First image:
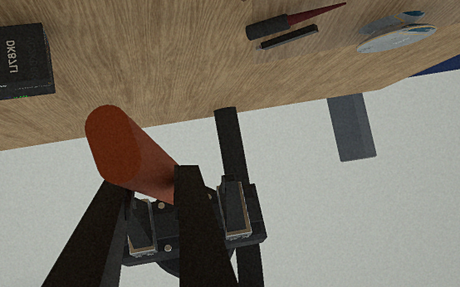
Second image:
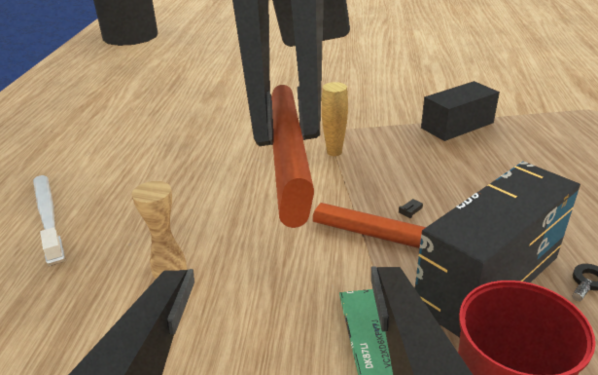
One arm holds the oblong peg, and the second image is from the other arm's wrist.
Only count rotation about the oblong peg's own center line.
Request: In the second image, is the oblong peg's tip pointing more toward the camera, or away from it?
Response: toward
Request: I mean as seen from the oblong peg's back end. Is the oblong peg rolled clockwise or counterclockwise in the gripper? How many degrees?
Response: counterclockwise, 20.7°
